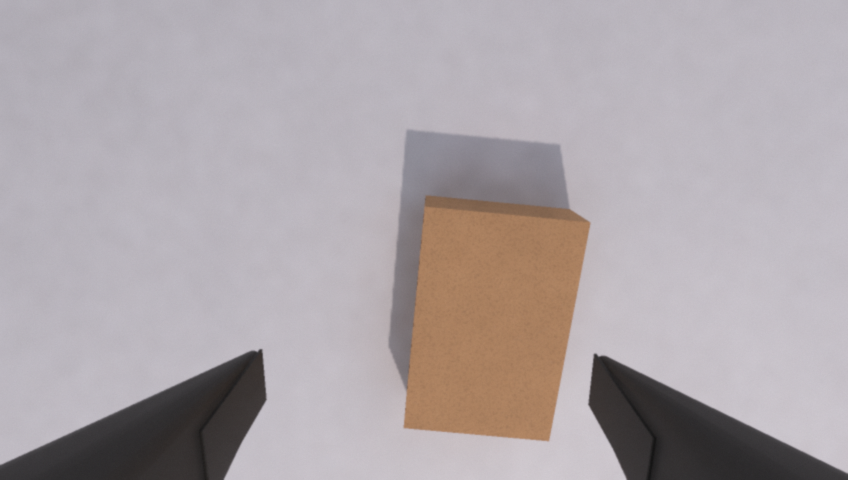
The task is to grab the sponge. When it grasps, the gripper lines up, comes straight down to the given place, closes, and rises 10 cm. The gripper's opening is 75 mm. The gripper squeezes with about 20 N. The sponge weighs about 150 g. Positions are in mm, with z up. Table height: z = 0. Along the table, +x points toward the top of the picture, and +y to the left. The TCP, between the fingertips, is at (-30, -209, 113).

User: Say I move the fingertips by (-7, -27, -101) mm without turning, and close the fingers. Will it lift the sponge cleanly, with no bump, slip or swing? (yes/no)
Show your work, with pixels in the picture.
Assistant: Open fingertips: (405, 267) and (574, 269)
Their height above the table: 12 mm
Way in: clear.
The fingers overlap it by 16 mm from their tips.
Width at the pads: 66 mm
Once gripped, the pads press on it head-on.
Weight: about 150 g
Center of mass: (487, 317), 23 mm horizontally from the middle of where it's gripped
The pads can hold that.
Answer: yes

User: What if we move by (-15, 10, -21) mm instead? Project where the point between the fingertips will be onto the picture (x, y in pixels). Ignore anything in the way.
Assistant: (392, 384)

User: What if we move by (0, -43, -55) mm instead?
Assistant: (553, 292)

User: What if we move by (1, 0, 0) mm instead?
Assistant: (427, 372)

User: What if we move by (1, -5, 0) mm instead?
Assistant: (448, 372)
